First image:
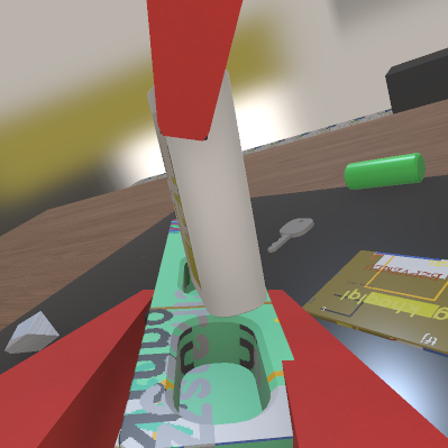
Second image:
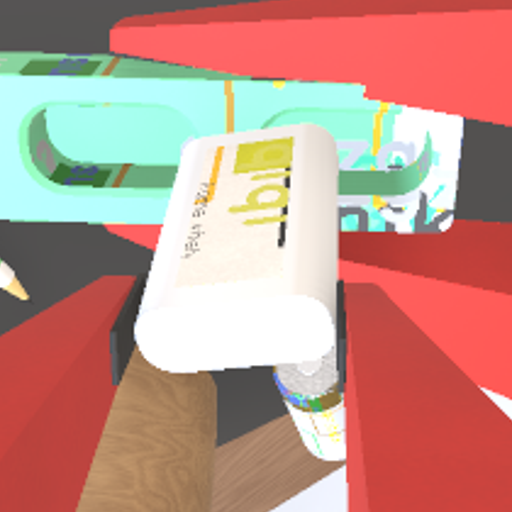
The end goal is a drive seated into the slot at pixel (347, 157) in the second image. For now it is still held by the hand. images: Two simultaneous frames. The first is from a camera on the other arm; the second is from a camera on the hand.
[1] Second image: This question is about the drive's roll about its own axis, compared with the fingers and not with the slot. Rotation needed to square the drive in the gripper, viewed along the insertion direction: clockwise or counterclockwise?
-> Clockwise

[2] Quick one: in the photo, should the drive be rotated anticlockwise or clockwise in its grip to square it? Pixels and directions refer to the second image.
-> It should be rotated clockwise in its grip.

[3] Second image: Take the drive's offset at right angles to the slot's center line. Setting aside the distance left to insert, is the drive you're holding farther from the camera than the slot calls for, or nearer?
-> Nearer

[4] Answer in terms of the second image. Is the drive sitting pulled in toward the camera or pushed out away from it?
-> Pulled in toward the camera, 2.3 mm.

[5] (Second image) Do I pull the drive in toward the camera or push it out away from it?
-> Push it out away from the camera, 2.3 mm.

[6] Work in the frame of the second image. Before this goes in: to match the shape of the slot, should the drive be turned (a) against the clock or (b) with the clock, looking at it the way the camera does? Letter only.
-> b

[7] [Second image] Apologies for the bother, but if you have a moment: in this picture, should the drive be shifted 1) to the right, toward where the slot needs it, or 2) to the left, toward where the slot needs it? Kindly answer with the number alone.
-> 1

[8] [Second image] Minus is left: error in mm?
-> -18.6 mm

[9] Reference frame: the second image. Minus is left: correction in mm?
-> 18.6 mm

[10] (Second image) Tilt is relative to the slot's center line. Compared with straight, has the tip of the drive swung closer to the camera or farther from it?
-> closer
